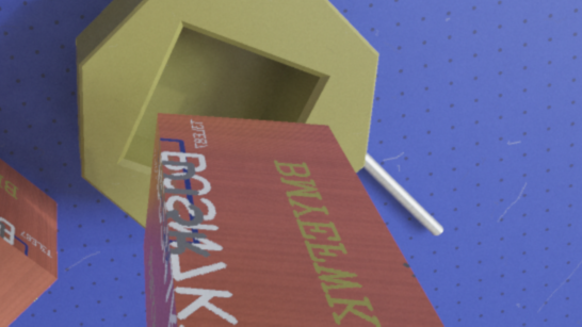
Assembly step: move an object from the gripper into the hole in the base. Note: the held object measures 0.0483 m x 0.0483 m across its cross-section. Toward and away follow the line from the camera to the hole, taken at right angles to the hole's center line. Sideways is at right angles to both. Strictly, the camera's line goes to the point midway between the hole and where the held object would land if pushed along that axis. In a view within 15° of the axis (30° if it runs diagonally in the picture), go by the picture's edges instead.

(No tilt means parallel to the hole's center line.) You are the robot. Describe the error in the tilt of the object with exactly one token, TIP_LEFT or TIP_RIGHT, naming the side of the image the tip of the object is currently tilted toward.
TIP_RIGHT
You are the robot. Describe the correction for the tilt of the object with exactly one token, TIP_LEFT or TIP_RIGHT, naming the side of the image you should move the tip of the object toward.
TIP_LEFT
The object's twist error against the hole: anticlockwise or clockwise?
The twist error is anticlockwise.
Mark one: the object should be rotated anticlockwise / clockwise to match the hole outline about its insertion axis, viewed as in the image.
clockwise
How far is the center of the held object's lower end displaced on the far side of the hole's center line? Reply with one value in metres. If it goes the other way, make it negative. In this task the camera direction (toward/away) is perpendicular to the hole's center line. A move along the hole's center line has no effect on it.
+0.0034
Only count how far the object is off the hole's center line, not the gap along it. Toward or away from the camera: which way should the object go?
Toward the camera
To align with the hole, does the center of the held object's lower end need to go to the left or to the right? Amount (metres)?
right, 0.0083 m
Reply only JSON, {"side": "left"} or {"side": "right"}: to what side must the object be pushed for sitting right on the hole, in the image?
{"side": "right"}
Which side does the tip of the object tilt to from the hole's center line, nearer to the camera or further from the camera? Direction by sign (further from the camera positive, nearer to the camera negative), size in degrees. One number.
-2
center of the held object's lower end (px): (230, 188)
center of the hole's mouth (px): (221, 120)
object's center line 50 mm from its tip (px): (264, 321)
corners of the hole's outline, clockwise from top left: (184, 27), (322, 79), (256, 205), (124, 161)
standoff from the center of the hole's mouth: 0.0329 m
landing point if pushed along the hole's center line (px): (205, 139)
